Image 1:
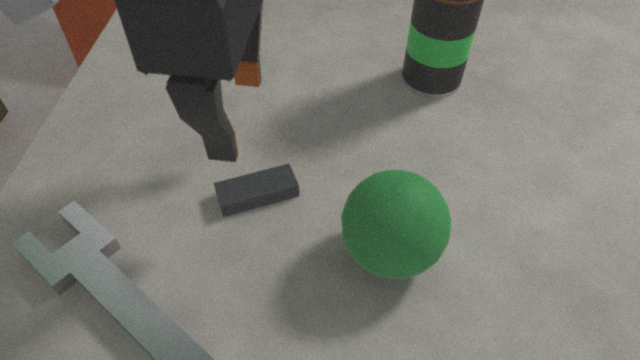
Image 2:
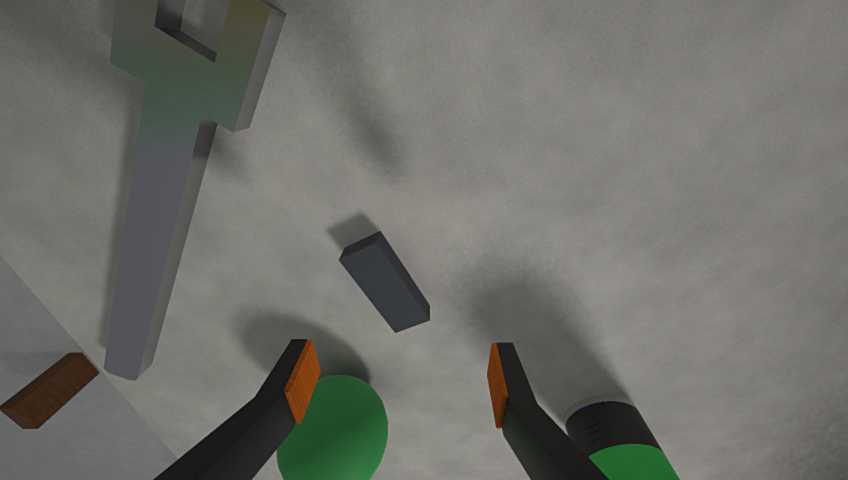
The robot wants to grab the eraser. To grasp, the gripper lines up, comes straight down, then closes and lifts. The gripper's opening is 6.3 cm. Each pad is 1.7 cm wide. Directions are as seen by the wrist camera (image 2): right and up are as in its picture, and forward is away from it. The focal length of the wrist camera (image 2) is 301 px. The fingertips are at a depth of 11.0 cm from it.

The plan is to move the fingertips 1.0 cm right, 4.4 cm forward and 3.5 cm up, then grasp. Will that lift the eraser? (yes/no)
no
